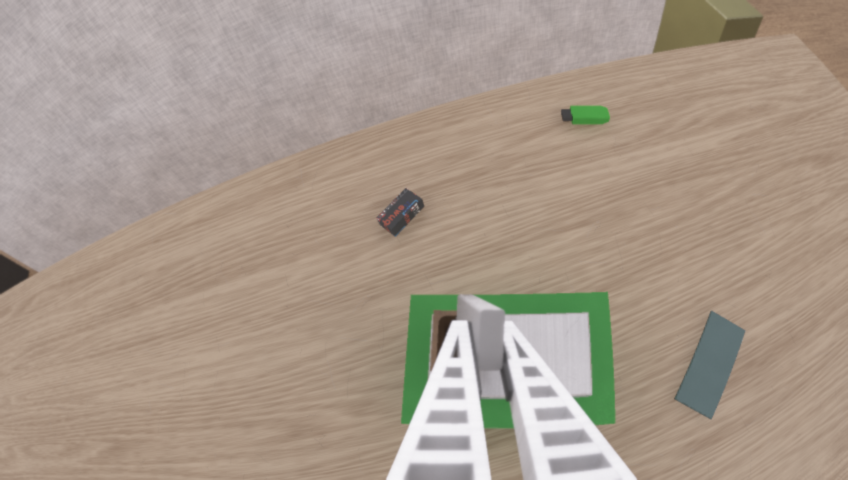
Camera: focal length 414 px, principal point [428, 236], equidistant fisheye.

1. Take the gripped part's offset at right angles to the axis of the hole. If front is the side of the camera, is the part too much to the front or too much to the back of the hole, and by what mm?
Too much to the back, 6.7 mm.
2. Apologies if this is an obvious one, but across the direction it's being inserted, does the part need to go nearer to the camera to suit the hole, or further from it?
nearer
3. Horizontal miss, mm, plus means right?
8.9 mm
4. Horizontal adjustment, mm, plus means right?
-8.9 mm
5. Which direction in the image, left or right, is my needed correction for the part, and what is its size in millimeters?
Left, 8.9 mm
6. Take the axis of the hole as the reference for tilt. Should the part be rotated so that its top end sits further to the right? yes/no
no
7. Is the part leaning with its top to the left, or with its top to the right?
Top to the right
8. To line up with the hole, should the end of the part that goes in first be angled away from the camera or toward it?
toward
